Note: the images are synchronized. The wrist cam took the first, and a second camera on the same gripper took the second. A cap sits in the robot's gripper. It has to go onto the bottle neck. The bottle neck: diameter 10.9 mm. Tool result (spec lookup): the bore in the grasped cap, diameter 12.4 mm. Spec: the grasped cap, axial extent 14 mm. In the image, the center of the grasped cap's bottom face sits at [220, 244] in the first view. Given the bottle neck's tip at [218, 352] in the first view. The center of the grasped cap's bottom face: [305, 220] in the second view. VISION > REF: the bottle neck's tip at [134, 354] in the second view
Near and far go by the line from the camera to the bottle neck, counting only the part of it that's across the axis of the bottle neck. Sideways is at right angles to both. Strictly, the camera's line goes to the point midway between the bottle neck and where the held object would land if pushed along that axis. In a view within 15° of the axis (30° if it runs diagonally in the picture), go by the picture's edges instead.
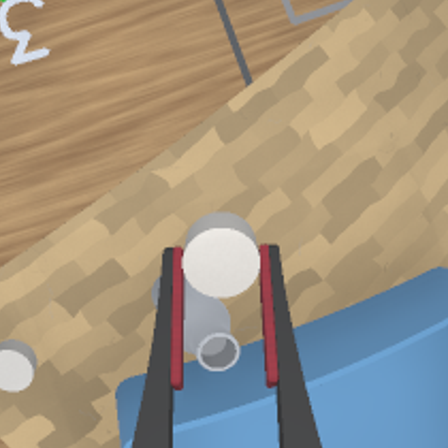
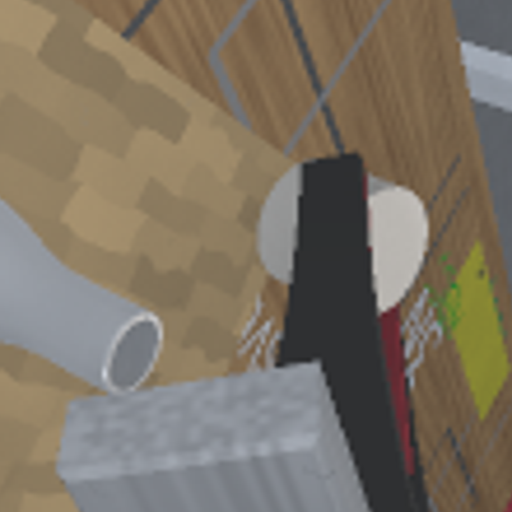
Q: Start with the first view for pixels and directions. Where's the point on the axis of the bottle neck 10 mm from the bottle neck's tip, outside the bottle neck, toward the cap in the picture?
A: [227, 365]

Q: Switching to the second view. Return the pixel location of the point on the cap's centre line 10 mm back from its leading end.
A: [360, 244]

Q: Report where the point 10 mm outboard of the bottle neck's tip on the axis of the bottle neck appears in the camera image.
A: [203, 390]

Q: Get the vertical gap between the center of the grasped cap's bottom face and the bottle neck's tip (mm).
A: 5 mm

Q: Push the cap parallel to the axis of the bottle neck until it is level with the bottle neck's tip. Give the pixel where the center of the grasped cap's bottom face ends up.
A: [275, 207]

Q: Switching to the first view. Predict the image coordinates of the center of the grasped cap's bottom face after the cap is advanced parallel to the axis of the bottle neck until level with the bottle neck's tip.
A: [216, 241]

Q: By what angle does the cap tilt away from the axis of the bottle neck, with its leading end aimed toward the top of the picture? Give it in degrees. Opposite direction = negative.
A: 11

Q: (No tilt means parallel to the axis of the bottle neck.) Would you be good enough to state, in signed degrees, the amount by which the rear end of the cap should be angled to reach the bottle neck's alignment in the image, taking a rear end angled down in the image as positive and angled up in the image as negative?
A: -11°

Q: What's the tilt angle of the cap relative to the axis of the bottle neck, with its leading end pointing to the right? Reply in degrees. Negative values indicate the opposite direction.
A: 11

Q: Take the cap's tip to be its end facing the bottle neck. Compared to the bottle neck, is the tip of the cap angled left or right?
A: Right.

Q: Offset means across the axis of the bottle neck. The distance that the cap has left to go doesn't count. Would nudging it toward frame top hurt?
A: Yes

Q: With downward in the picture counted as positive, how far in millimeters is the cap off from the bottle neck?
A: -29 mm
